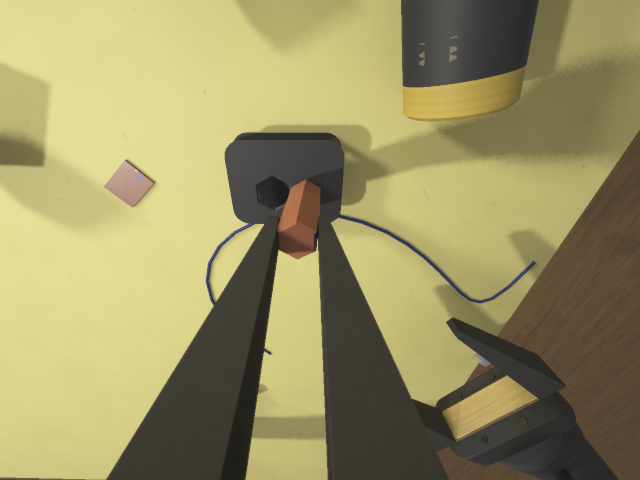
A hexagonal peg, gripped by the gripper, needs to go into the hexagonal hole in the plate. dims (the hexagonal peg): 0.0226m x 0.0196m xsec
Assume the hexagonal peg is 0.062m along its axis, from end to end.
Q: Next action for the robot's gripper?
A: Tilt the hexagonal peg's rear end 4° right and 2° farther from the camera, pivoting on its tip. Shift the hexagonal peg 22.4 mm left and 4.3 mm farther from the camera. Then push it straight in.
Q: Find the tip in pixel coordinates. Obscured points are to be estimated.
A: (306, 194)
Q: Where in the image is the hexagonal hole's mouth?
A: (273, 193)
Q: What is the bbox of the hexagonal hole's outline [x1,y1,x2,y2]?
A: [257, 177, 289, 208]
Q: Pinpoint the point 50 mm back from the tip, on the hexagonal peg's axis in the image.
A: (299, 229)
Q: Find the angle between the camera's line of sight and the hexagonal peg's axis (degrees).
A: 22°
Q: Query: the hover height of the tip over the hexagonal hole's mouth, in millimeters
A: 2.2 mm
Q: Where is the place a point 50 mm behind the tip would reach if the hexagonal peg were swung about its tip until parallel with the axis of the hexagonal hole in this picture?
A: (305, 233)
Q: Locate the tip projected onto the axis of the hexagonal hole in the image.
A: (273, 195)
